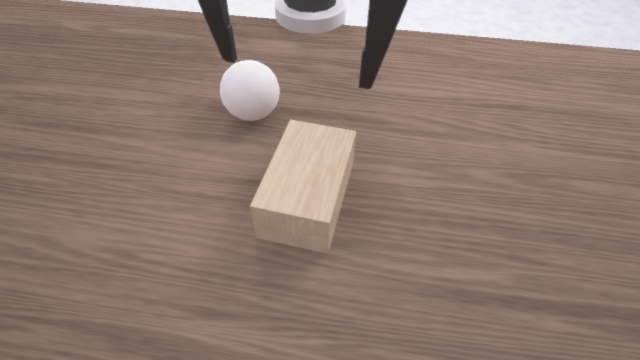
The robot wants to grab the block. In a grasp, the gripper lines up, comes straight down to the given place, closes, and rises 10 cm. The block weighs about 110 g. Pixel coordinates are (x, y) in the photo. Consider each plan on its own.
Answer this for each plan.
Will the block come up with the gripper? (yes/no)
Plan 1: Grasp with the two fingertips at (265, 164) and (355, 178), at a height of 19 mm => yes
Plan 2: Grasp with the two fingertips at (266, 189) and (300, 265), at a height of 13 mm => no
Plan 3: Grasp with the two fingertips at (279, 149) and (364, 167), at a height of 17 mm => yes
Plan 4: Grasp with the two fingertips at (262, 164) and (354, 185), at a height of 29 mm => yes
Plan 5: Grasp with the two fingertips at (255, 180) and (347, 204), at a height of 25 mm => yes
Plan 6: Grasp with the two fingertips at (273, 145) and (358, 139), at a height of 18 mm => no
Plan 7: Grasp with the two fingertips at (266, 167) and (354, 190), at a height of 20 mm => yes
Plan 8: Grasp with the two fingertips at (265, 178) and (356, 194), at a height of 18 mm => yes
